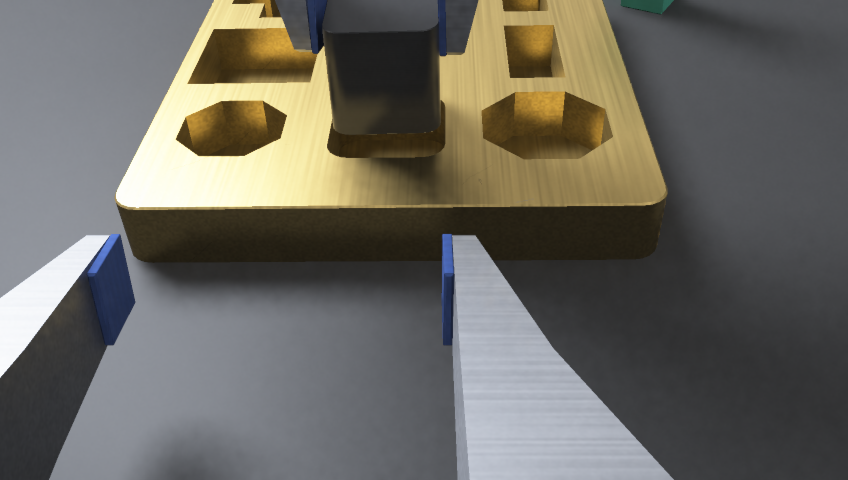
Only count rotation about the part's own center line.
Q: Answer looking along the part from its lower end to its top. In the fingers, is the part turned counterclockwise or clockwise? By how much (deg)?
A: 7° clockwise
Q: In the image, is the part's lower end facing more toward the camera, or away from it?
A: Away
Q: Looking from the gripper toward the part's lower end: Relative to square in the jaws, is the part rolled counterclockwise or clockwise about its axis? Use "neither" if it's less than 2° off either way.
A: Counterclockwise
